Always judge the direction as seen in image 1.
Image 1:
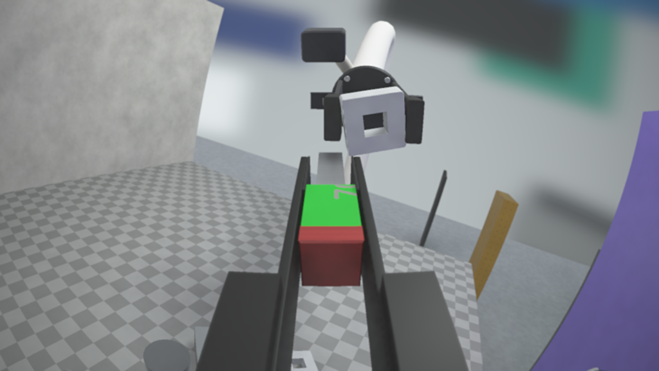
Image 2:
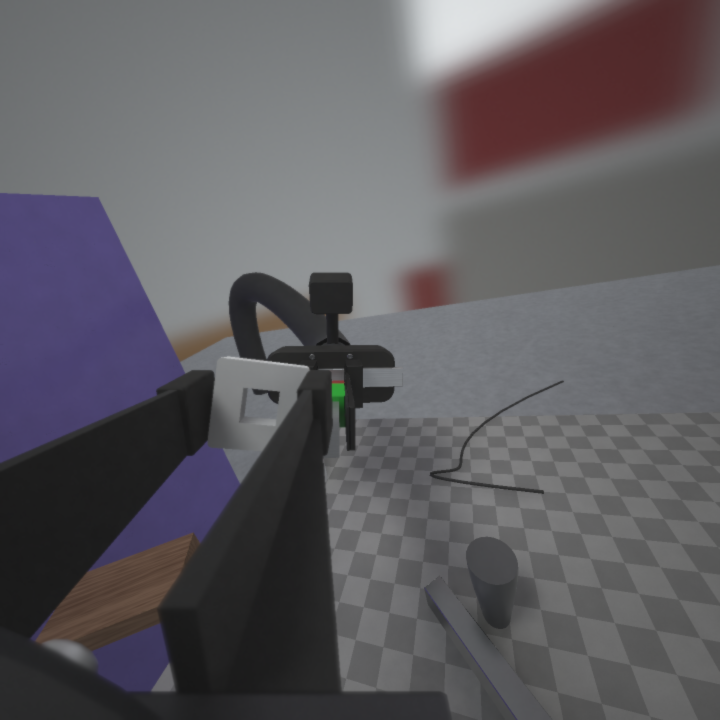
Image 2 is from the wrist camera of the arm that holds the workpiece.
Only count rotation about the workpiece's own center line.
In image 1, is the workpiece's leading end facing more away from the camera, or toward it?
toward
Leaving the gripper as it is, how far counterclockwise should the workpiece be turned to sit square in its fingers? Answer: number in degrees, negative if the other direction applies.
-8
